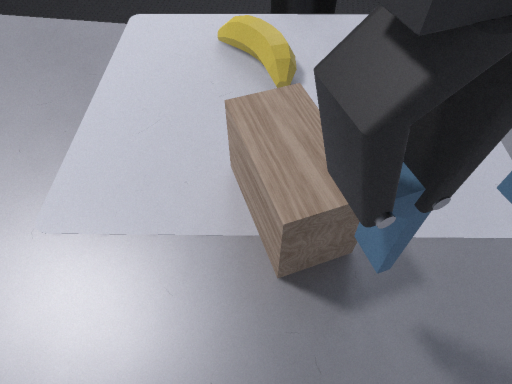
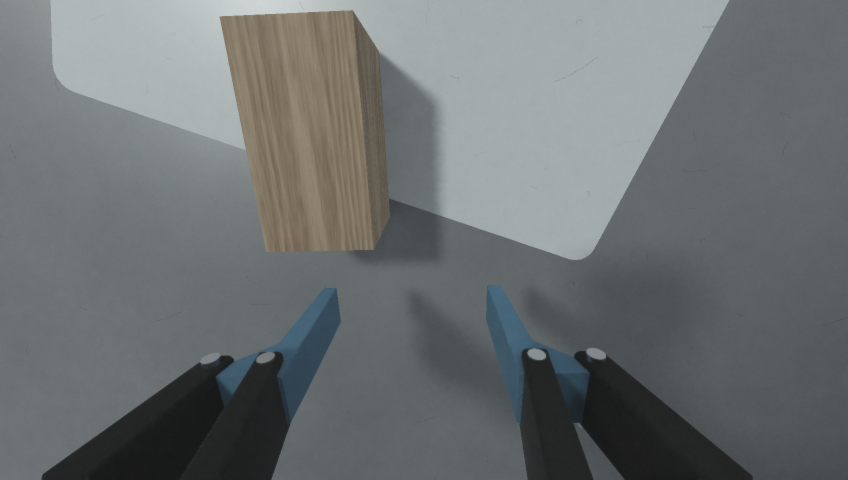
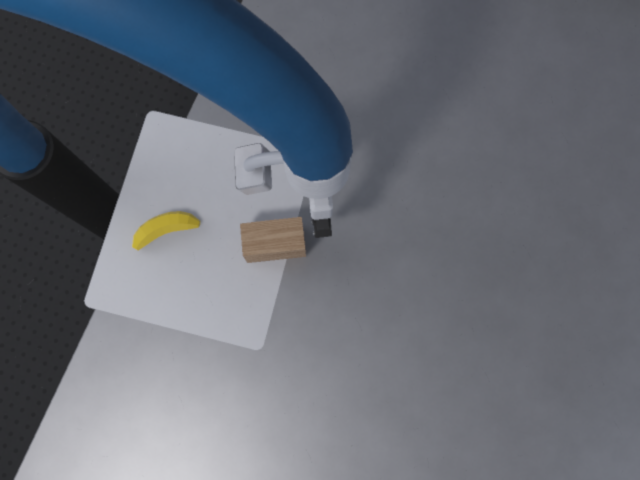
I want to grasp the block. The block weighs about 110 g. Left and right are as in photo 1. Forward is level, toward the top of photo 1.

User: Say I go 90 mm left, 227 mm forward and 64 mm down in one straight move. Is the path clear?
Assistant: No.
